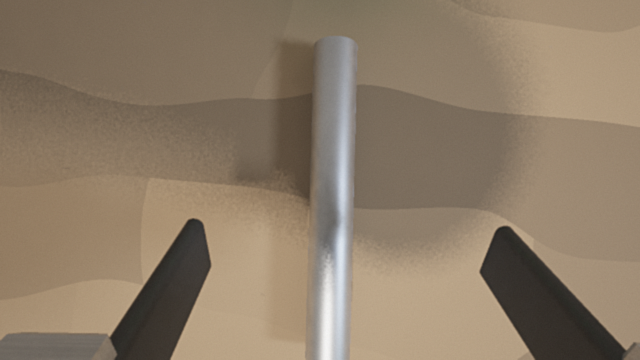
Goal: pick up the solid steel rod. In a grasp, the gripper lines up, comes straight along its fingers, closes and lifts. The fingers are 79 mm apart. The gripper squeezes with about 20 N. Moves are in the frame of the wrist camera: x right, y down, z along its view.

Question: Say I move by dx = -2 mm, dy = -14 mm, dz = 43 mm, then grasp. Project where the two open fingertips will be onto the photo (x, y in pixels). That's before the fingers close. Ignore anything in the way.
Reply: [242, 189] and [424, 194]

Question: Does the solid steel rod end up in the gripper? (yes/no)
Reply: yes

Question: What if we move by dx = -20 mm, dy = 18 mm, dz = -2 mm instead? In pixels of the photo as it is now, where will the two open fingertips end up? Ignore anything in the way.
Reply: [133, 308] and [415, 313]
